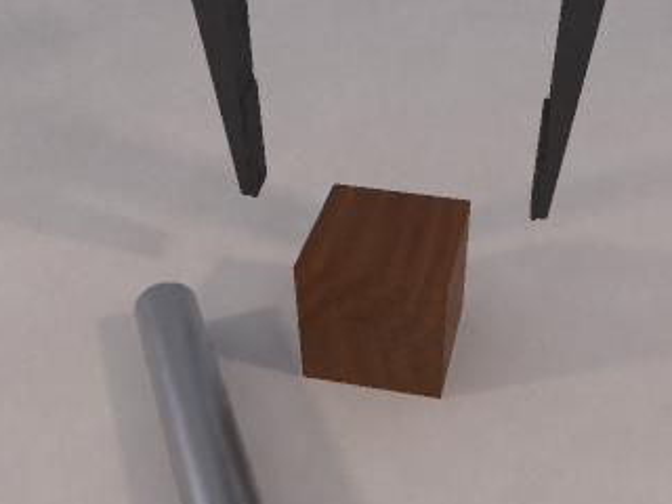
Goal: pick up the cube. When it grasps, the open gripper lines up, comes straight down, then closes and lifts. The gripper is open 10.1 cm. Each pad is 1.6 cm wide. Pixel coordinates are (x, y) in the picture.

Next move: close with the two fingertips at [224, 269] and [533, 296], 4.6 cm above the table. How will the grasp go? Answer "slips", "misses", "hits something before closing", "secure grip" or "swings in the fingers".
secure grip
